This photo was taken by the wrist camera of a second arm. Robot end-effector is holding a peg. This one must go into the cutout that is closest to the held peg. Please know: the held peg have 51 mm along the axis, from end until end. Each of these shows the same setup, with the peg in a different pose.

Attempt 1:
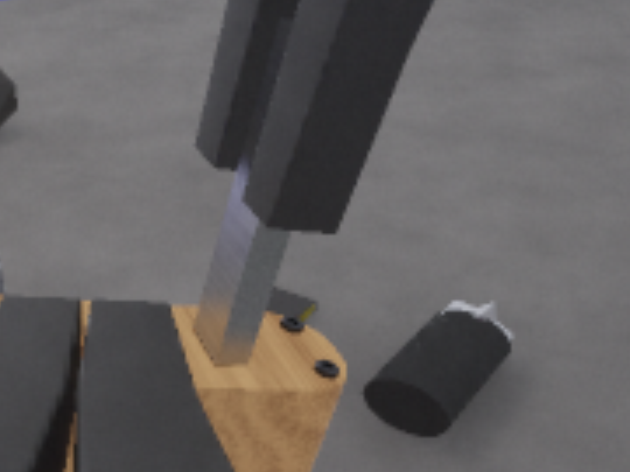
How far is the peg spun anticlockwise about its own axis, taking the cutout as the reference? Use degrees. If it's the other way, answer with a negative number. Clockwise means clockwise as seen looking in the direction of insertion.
0
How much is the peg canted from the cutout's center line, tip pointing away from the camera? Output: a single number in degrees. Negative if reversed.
0
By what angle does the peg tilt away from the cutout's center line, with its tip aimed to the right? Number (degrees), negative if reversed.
0
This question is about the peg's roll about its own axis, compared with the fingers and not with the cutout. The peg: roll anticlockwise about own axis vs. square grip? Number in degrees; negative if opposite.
0
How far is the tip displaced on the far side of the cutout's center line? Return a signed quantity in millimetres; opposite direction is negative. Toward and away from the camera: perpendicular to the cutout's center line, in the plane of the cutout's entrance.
0.0
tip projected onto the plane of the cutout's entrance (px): [219, 346]
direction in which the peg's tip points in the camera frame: [-0.20, 0.86, 0.46]

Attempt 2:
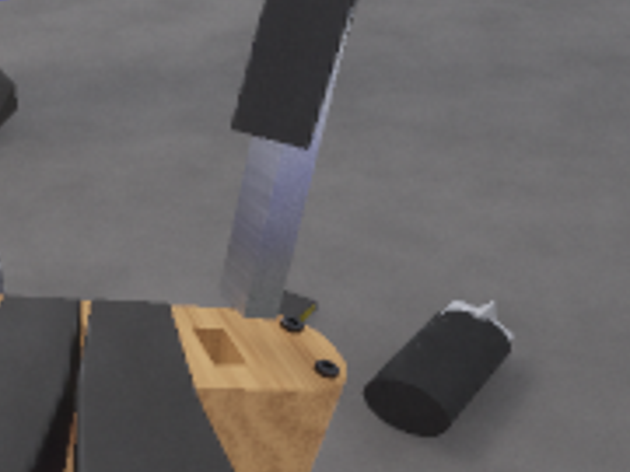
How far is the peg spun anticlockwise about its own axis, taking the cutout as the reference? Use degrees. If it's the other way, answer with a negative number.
-1
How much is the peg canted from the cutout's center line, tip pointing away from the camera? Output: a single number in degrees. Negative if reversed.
-6
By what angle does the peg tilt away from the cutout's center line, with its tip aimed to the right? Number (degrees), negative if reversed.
4
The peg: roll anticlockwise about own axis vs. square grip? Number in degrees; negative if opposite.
30
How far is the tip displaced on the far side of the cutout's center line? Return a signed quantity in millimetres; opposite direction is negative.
3.5
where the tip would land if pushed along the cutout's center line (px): [235, 340]
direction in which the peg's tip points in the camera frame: [-0.16, 0.92, 0.36]

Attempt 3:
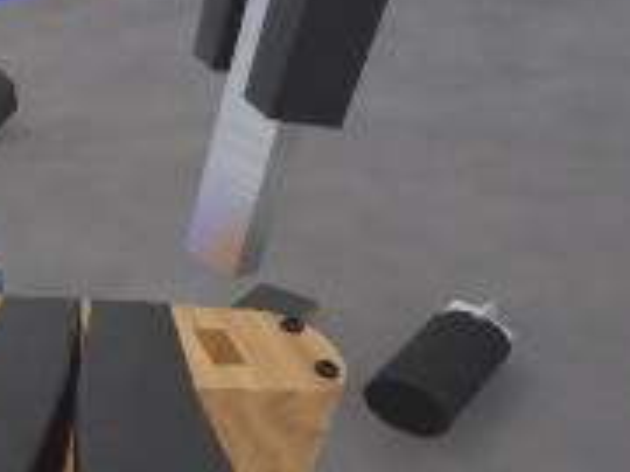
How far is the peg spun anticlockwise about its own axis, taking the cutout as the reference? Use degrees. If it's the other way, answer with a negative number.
25
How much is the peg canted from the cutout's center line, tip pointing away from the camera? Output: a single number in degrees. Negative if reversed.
0
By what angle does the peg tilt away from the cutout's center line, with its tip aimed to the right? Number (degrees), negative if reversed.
1
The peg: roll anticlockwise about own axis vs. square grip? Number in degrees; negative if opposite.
25
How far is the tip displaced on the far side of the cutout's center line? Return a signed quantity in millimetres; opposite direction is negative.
2.4
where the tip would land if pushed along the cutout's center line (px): [200, 333]
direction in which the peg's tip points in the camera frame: [-0.20, 0.87, 0.46]
